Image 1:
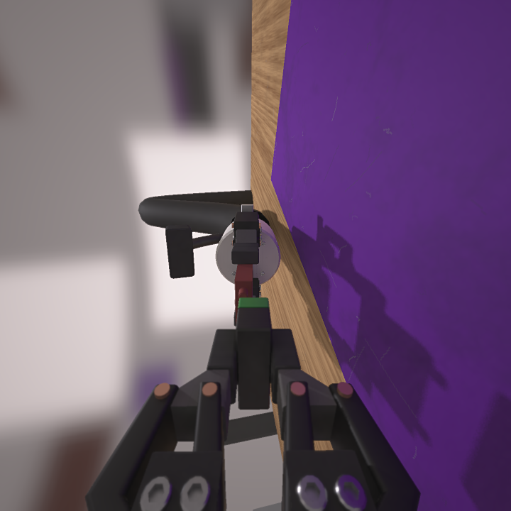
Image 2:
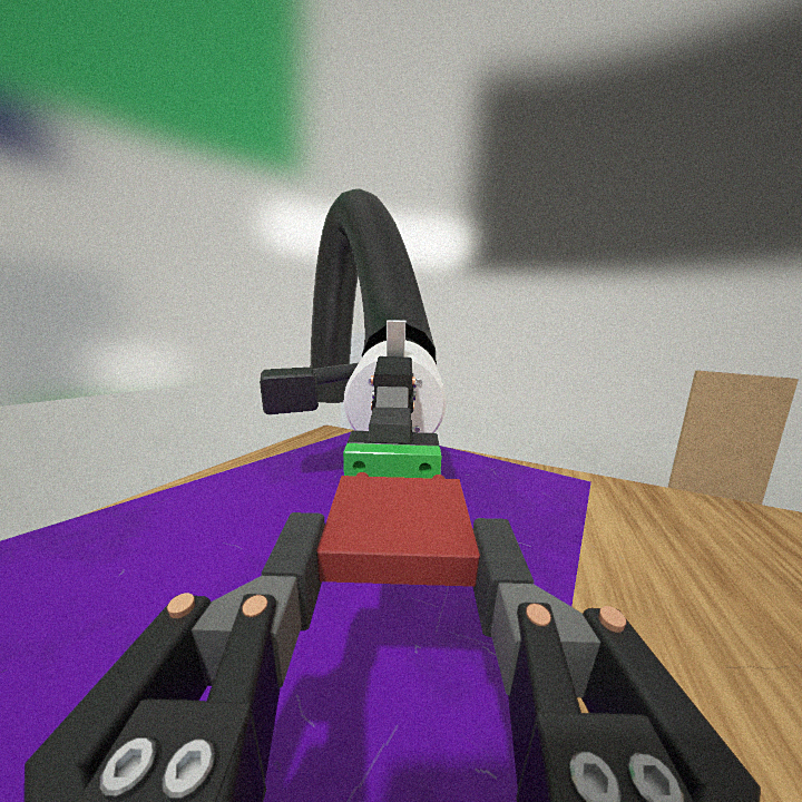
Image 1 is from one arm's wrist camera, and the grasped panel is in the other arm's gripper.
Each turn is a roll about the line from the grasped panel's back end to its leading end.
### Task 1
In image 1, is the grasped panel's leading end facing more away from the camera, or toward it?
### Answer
Toward
